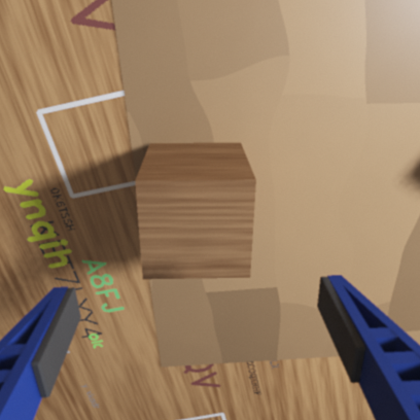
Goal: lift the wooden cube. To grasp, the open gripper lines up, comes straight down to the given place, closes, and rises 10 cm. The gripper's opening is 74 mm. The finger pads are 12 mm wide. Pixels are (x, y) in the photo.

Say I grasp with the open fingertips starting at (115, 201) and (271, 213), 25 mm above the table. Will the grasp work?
Yes
